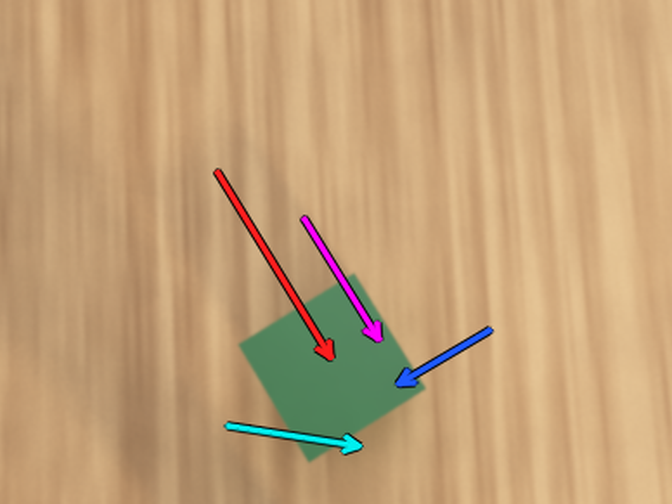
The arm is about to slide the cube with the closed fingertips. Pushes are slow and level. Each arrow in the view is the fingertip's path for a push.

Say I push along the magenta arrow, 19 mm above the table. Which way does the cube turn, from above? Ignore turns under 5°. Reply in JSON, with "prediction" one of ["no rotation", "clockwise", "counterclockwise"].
{"prediction": "clockwise"}
